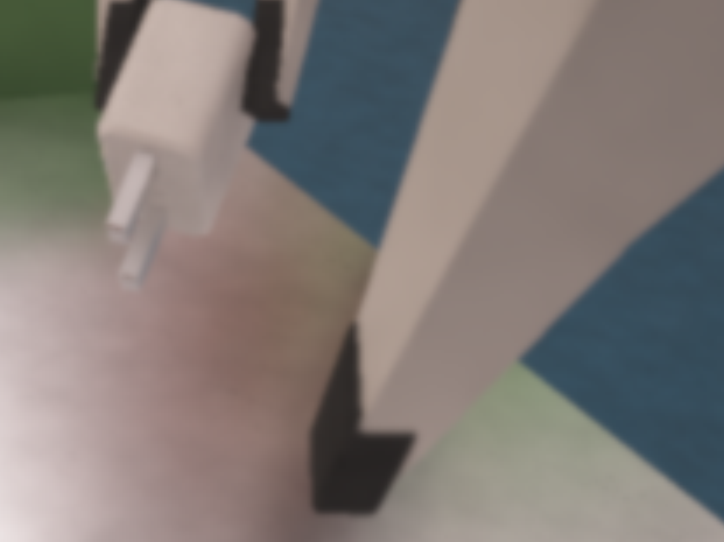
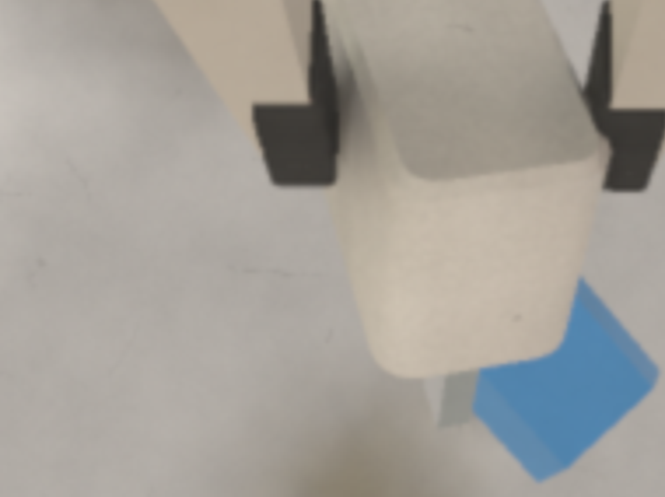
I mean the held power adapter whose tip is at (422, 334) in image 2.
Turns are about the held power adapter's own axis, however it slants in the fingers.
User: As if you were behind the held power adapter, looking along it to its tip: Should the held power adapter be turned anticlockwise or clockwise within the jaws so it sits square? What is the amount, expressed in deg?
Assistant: 16° clockwise

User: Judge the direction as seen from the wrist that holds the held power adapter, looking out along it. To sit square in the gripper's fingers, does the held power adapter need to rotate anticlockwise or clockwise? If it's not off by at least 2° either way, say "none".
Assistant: clockwise

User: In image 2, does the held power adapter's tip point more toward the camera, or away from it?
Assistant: away

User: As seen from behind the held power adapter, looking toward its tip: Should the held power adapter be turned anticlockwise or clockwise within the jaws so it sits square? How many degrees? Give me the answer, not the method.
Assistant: 16° clockwise
